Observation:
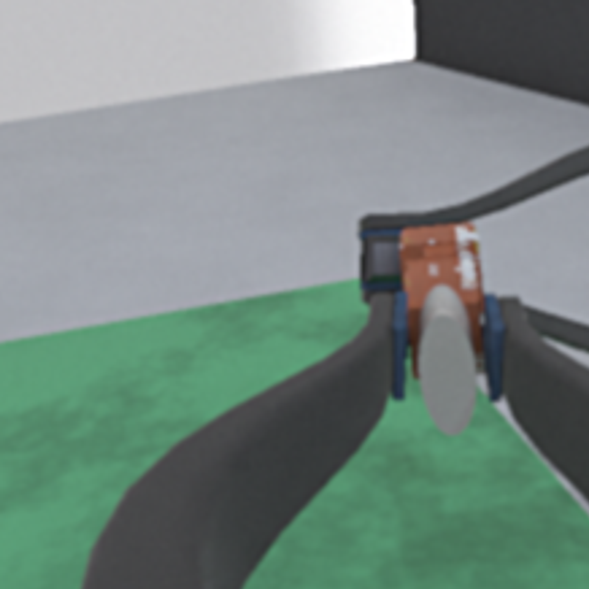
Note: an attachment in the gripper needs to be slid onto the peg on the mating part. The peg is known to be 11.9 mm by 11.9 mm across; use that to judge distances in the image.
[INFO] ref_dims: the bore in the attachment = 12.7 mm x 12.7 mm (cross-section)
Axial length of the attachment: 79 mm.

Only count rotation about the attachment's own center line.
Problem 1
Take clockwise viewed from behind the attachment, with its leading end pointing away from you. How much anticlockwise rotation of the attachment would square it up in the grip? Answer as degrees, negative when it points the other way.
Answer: -6
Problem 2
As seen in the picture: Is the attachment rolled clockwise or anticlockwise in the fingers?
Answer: Anticlockwise
